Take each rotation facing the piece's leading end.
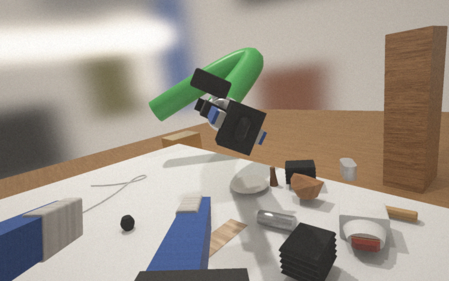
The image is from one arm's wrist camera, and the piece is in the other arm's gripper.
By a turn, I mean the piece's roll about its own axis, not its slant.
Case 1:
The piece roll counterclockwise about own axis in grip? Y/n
Yes
